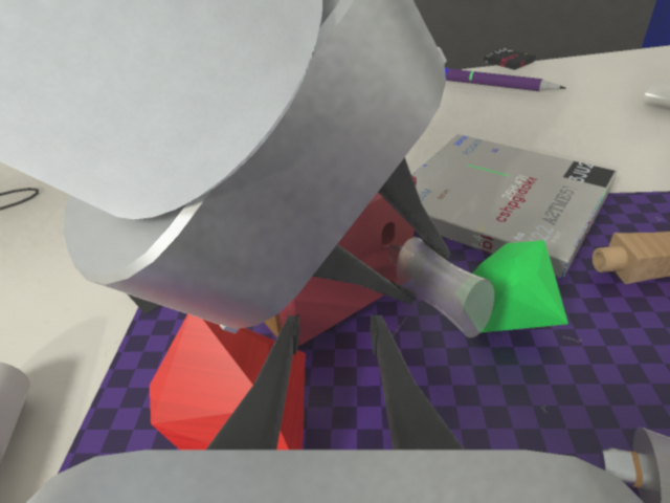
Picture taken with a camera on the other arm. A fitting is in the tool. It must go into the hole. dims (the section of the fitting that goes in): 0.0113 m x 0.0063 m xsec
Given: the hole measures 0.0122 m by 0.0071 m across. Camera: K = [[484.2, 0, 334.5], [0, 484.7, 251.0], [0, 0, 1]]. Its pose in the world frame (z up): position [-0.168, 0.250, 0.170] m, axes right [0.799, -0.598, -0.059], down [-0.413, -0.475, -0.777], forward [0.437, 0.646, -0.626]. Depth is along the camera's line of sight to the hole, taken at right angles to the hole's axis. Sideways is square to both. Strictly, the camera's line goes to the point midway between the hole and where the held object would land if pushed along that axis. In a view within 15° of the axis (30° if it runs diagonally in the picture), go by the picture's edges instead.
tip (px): [392, 252]
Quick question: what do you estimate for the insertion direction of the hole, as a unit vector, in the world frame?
[0.00, 1.00, 0.00]
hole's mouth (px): [388, 234]
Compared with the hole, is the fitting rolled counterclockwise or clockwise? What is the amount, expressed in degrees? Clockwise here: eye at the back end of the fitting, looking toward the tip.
counterclockwise, 11.0 degrees
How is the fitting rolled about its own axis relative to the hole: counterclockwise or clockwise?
counterclockwise
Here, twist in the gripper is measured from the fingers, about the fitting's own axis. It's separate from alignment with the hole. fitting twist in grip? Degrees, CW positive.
+26.3°
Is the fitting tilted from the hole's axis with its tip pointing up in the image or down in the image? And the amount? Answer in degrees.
down, 1.1 degrees
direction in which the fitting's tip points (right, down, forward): [-0.60, -0.45, 0.67]
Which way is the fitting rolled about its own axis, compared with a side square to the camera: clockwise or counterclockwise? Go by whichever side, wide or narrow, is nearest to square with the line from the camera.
clockwise
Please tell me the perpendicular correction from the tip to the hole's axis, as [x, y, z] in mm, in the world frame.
[0.3, 0.0, 8.0]
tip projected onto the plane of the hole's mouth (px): [387, 249]
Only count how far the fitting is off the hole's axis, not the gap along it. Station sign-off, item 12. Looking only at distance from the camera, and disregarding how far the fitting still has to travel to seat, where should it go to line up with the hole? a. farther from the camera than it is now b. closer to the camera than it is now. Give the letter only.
b
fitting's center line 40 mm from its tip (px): [462, 298]
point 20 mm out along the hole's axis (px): [421, 256]
